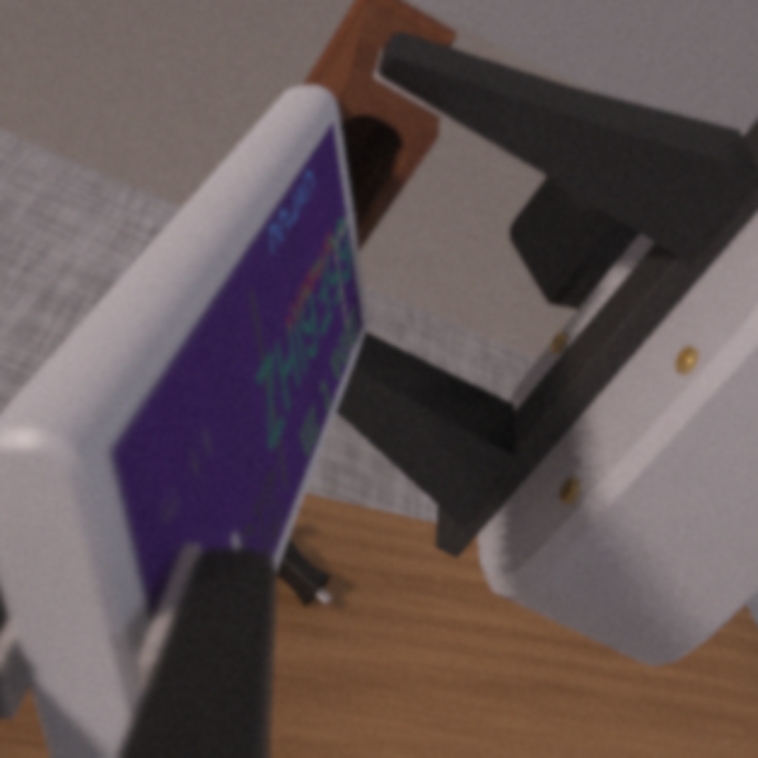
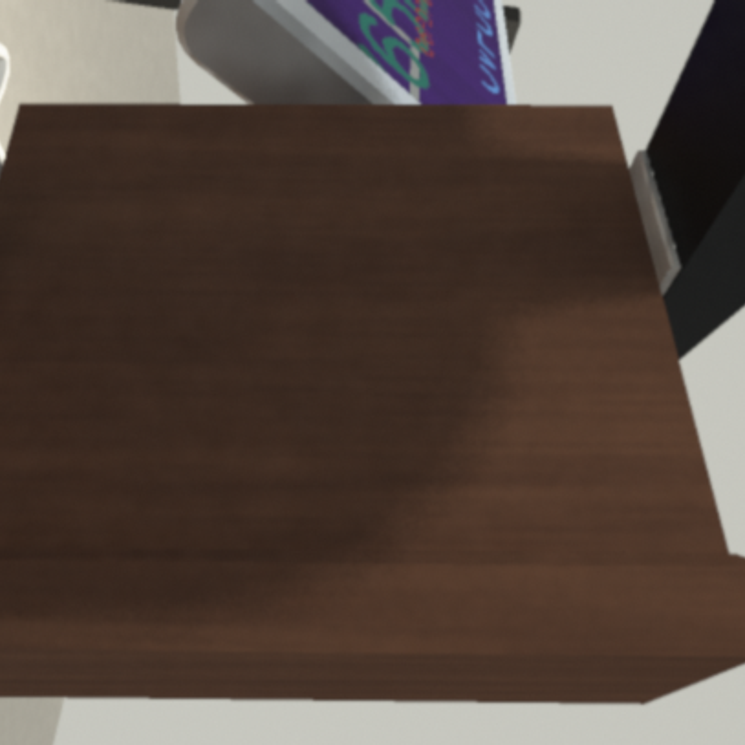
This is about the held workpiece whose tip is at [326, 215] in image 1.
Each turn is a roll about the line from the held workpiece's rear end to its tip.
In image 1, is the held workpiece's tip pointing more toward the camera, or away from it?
Away

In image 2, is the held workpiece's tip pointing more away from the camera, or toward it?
Toward

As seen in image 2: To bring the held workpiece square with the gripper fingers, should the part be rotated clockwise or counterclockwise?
Counterclockwise
